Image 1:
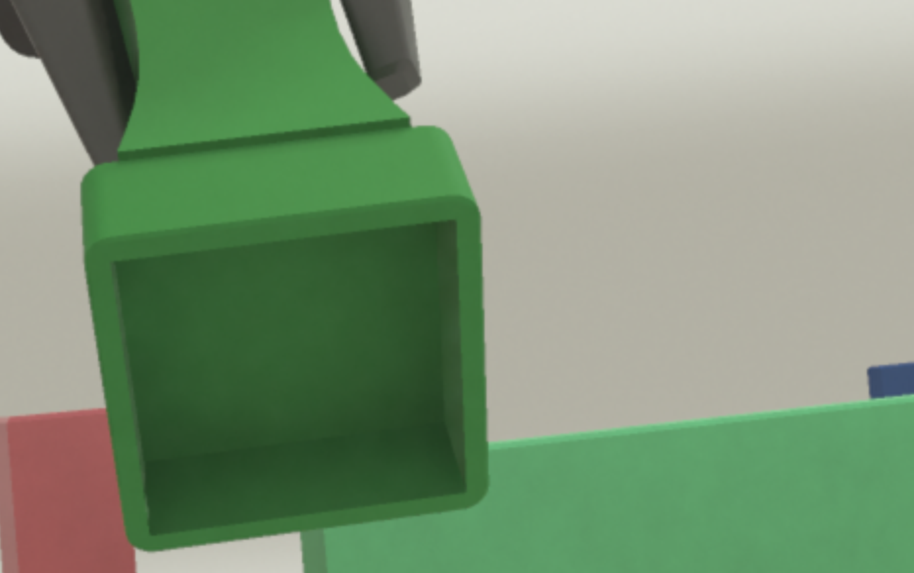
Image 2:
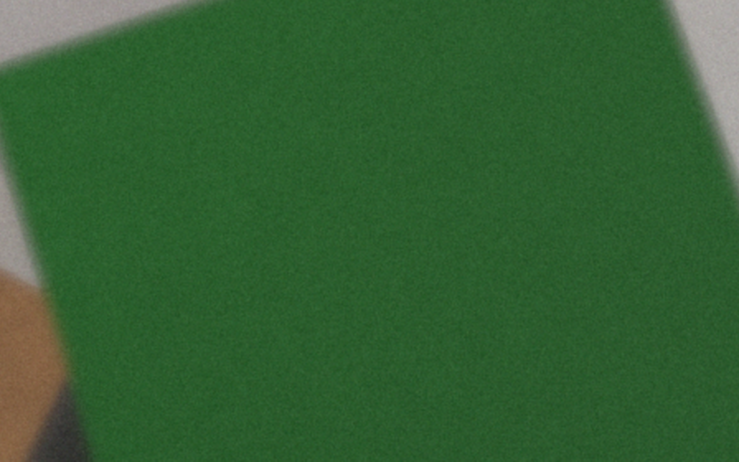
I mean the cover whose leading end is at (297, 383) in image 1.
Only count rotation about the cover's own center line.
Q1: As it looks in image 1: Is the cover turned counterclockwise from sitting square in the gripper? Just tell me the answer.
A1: no

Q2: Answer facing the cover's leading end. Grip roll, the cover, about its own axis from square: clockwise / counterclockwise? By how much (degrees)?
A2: clockwise, 18 deg
